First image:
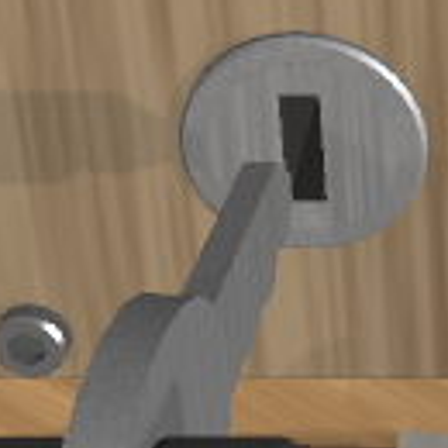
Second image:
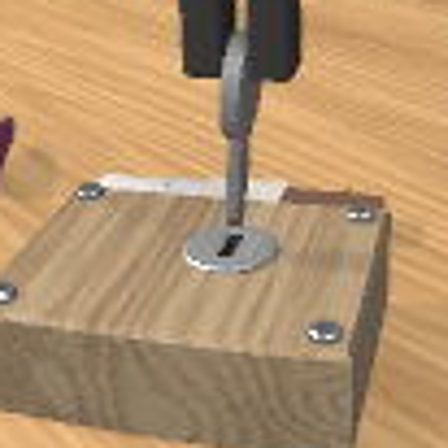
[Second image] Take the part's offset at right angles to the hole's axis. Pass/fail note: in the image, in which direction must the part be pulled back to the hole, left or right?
Left

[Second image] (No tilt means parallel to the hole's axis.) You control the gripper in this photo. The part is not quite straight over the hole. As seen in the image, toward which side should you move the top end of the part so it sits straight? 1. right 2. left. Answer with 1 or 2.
2

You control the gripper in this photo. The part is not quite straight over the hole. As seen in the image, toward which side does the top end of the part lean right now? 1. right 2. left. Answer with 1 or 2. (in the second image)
1

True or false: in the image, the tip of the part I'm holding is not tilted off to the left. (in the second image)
False
